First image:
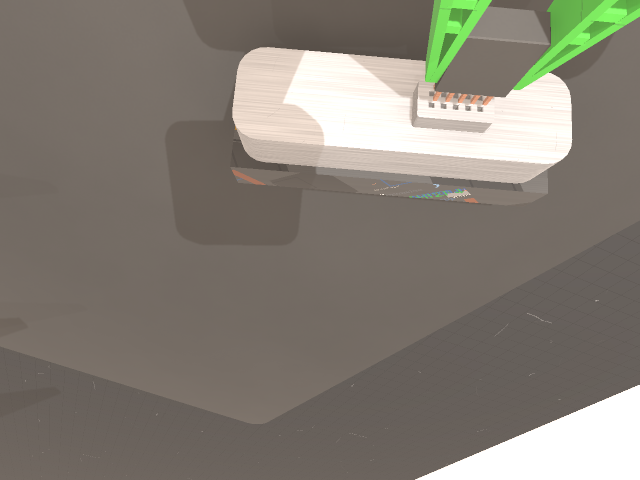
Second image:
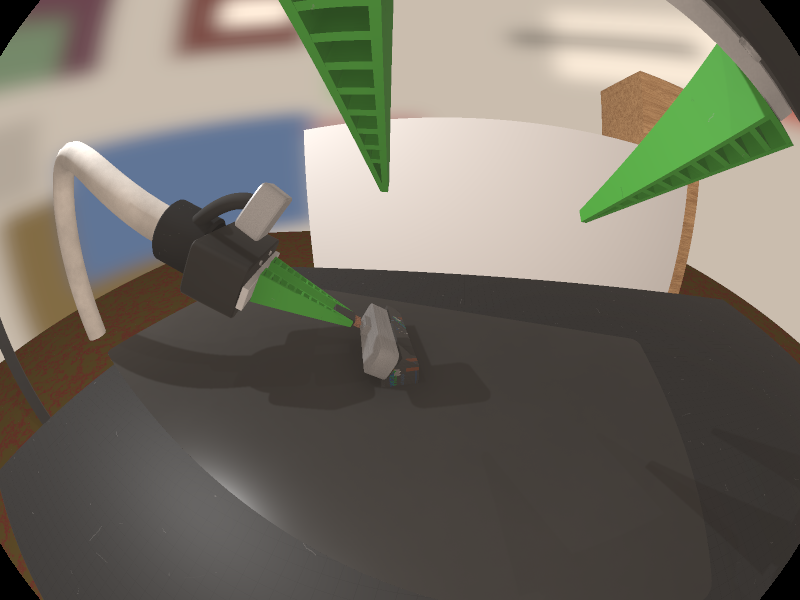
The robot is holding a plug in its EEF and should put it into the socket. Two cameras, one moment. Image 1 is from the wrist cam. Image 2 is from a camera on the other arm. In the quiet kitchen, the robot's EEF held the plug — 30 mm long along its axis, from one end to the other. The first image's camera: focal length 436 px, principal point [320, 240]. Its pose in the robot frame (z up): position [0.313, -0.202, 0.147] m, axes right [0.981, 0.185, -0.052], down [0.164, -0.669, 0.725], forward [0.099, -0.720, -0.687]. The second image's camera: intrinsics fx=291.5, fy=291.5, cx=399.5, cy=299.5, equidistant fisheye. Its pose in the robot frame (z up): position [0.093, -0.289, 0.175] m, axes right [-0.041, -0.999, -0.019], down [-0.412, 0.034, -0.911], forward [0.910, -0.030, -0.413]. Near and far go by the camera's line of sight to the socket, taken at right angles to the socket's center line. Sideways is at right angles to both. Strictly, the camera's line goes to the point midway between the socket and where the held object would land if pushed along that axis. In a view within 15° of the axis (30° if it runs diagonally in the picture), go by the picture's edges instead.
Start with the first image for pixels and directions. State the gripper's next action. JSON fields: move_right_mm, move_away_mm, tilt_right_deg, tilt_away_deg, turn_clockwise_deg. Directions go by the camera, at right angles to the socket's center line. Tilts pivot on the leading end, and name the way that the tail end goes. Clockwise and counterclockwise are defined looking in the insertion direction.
{"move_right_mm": 0.0, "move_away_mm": 0.0, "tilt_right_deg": 0, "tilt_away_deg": 0, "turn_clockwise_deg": 0}
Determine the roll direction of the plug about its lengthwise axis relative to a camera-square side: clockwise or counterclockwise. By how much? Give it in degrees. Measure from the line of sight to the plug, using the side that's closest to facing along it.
Counterclockwise, 30°
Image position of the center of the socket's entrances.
[456, 101]
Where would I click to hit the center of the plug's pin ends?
[459, 95]
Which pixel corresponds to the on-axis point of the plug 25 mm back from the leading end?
[498, 38]
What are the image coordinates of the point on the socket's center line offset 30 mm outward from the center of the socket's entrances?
[501, 33]
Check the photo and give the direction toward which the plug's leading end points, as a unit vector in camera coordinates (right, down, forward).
[-0.03, 0.18, 0.98]
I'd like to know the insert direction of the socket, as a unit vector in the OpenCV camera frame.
[-0.03, 0.18, 0.98]
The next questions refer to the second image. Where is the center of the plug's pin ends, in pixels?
[360, 322]
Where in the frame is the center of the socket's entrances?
[362, 323]
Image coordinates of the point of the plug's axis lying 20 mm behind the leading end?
[342, 314]
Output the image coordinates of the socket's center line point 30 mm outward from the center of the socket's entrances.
[336, 311]
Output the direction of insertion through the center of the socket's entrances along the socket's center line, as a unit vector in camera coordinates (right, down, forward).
[0.84, 0.42, 0.34]
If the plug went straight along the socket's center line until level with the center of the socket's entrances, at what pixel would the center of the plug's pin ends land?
[362, 323]
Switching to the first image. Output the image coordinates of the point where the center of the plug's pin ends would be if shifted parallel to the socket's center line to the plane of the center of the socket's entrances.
[456, 101]
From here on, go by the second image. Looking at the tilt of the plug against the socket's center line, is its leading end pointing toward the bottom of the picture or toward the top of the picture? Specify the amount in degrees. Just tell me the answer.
0°
